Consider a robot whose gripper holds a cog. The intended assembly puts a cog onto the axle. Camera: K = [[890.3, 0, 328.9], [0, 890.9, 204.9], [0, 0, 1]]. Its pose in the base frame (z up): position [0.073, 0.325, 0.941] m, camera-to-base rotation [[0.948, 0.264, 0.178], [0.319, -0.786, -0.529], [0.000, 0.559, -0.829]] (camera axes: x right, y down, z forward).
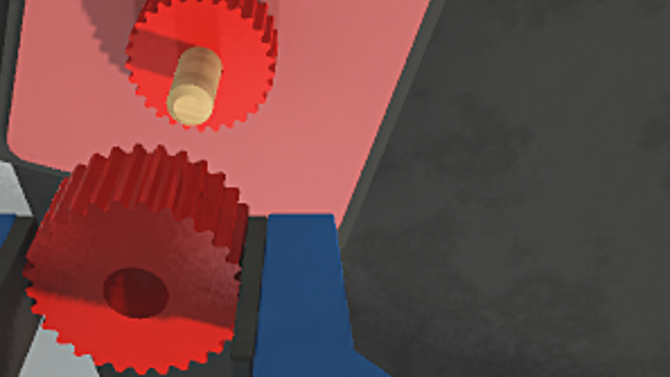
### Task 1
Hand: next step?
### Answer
It's lined up and straight, so slide it straight on.
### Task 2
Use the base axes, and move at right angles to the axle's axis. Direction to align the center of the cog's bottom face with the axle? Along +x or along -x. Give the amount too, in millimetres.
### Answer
0.0 mm
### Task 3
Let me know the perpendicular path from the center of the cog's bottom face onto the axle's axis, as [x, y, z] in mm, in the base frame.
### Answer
[0.0, 0.0, 0.0]
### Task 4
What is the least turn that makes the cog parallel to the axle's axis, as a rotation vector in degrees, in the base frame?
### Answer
[0, 0, 0]
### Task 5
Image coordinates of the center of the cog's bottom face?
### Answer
[154, 231]
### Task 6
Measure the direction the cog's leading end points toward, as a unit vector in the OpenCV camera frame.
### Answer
[0.01, -0.55, 0.83]
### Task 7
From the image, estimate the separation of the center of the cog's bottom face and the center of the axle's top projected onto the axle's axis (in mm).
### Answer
35.8 mm
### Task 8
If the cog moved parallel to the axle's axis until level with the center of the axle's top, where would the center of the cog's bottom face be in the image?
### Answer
[188, 109]
